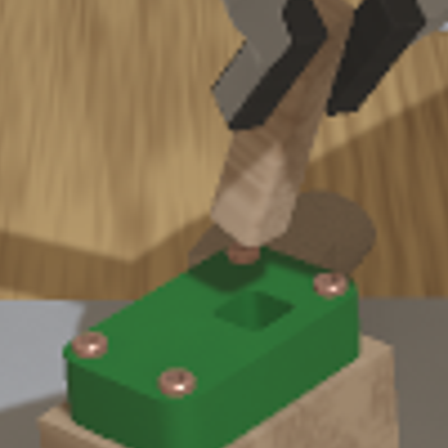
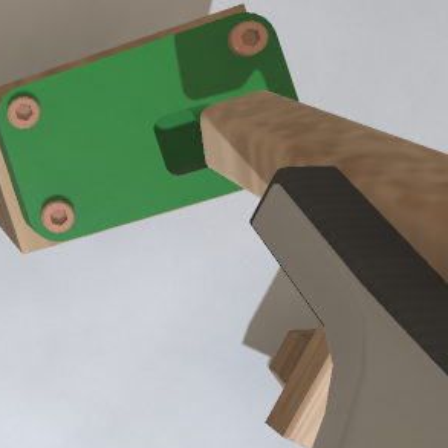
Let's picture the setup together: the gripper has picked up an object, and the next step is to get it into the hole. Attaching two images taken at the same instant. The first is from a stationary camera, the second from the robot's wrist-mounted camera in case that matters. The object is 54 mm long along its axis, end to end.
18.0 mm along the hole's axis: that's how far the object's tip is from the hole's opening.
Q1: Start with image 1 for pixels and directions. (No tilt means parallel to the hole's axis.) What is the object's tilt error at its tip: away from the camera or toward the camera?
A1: The tip is off by 13° away from the camera.

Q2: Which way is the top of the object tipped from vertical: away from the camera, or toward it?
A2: toward

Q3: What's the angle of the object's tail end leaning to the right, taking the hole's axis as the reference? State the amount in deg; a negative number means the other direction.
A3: +17

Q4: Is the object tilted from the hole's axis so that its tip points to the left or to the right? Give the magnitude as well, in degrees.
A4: 17° left

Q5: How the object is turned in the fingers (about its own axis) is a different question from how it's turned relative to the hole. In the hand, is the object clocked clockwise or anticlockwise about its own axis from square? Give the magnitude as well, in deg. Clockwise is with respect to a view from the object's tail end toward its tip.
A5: 17° anticlockwise

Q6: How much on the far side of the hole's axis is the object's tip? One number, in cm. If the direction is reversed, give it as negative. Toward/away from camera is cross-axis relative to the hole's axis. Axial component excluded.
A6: +0.15

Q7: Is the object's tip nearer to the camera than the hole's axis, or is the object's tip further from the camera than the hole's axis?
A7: further
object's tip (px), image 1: (247, 223)
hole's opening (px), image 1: (253, 310)
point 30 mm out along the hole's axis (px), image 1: (241, 171)
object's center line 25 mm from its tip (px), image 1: (278, 123)
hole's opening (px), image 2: (191, 139)
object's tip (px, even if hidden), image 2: (236, 129)
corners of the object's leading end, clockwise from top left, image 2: (201, 110), (265, 90), (270, 148), (208, 166)
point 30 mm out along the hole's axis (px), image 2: (264, 133)
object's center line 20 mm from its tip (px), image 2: (316, 167)
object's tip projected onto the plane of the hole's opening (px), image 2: (196, 133)
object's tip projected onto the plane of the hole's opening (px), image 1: (253, 306)
